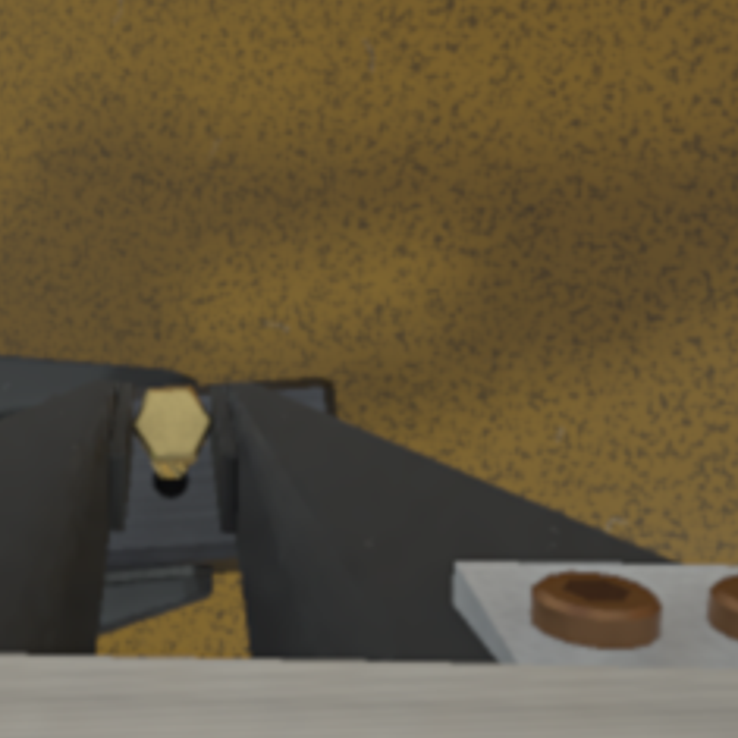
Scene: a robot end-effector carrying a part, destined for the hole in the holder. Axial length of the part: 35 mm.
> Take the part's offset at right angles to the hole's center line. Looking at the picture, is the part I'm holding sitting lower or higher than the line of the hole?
higher
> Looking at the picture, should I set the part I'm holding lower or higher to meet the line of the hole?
lower
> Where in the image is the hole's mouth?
(170, 480)
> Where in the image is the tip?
(171, 459)
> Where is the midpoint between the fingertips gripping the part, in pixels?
(172, 415)
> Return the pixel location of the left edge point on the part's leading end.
(152, 459)
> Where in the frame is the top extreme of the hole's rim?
(170, 461)
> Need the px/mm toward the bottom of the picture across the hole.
6.0
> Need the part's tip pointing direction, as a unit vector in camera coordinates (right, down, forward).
[0.04, 0.22, 0.97]
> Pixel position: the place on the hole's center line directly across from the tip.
(171, 468)
